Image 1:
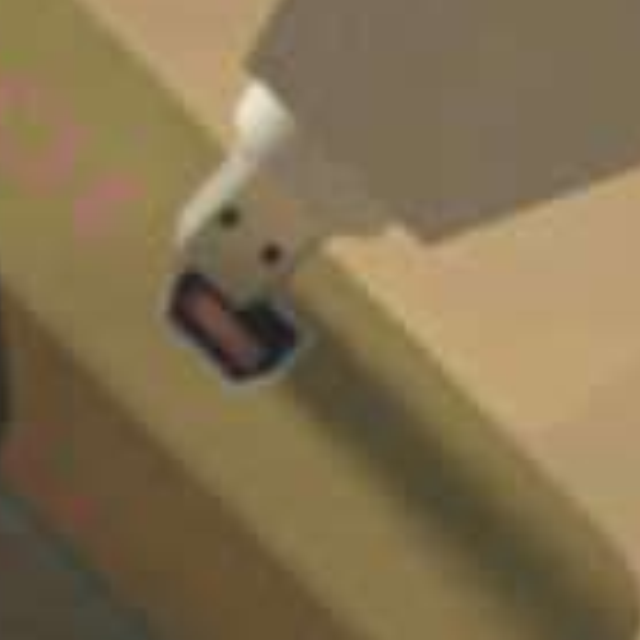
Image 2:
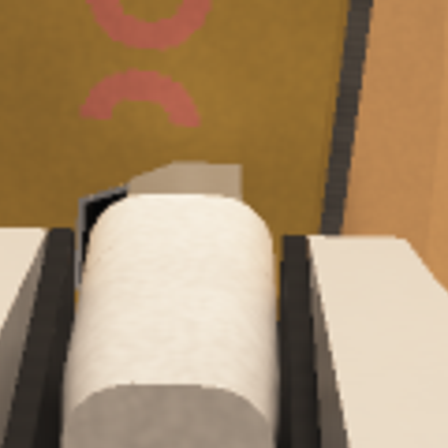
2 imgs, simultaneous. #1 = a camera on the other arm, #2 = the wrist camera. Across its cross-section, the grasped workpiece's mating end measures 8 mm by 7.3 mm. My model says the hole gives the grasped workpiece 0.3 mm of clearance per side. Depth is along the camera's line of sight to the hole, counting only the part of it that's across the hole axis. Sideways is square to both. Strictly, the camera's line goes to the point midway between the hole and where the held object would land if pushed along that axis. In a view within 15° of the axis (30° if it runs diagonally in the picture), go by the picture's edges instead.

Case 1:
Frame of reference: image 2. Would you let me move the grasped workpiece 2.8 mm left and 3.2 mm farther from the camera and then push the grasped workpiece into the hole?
No. Roll the grasped workpiece 4° clockwise, as seen from its tail end. Then make that move, and slide it straight in.
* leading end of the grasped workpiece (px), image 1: (230, 251)
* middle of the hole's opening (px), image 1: (229, 321)
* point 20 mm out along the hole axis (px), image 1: (399, 165)
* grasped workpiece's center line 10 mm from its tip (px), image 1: (309, 170)
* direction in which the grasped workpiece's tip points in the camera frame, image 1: [-0.61, 0.48, 0.63]
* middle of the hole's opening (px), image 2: (140, 249)
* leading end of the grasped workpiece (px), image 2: (184, 219)
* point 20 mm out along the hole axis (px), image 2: (124, 381)
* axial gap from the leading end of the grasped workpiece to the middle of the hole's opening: 1.7 mm
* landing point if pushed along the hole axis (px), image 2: (185, 209)
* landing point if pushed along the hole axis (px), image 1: (216, 264)

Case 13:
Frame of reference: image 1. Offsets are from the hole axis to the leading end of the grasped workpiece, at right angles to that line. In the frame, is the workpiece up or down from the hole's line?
It's up from the line in the frame.

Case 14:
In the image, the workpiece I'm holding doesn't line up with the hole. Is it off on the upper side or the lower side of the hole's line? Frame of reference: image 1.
upper
